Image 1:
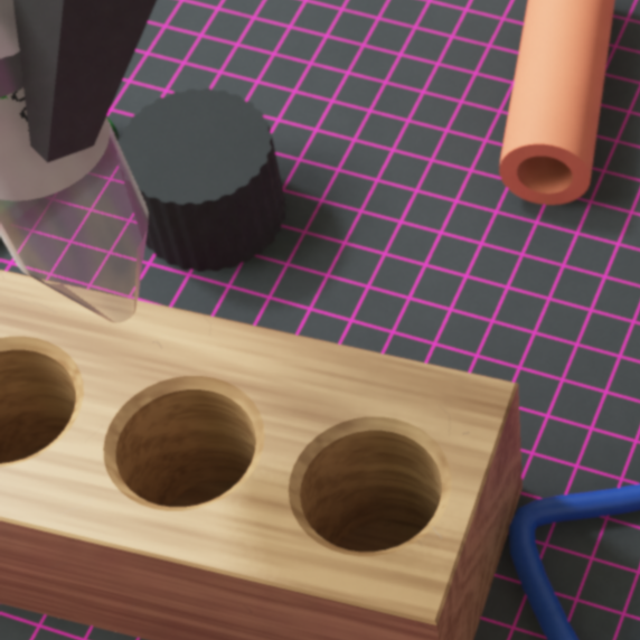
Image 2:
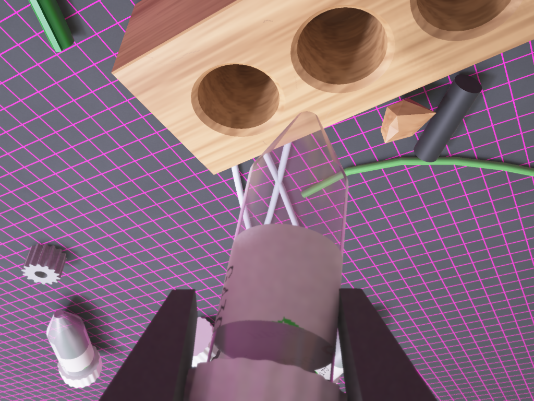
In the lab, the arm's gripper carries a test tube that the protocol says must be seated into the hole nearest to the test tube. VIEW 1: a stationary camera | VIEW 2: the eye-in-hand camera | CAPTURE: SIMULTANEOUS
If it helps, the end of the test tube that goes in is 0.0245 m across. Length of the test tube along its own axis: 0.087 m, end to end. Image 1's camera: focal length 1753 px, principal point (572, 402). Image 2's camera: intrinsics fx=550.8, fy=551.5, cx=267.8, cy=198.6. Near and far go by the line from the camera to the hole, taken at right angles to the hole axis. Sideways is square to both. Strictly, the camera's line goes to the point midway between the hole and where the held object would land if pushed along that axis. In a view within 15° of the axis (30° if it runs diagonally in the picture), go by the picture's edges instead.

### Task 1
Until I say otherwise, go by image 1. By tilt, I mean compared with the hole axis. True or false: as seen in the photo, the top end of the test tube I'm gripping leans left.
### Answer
True

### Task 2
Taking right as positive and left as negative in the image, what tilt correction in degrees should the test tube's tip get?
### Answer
-5°

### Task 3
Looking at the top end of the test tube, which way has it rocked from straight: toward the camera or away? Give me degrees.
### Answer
Away from the camera, 5°

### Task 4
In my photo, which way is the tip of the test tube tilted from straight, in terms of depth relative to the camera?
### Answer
Toward the camera

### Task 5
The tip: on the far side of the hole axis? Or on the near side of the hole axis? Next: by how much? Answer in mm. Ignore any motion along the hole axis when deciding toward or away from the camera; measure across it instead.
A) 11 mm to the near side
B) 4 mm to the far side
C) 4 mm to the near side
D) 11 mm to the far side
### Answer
D
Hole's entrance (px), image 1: (184, 441)
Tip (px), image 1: (120, 310)
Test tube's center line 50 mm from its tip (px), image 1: (22, 116)
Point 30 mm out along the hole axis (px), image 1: (154, 355)
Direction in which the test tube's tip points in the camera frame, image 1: [0.11, 0.59, 0.80]
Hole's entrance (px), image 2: (342, 52)
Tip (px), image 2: (307, 119)
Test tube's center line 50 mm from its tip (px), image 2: (282, 283)
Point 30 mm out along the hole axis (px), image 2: (348, 117)
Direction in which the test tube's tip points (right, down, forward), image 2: [0.15, -0.79, 0.60]
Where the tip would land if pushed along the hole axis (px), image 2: (306, 49)
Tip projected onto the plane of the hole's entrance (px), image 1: (154, 405)

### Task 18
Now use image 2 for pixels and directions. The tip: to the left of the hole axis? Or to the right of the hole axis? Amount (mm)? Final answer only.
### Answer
Left, 11 mm

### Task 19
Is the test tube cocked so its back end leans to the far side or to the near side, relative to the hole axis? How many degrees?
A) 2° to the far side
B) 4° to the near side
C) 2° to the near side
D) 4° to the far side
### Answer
A

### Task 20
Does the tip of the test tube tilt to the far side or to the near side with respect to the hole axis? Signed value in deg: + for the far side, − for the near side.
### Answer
-2
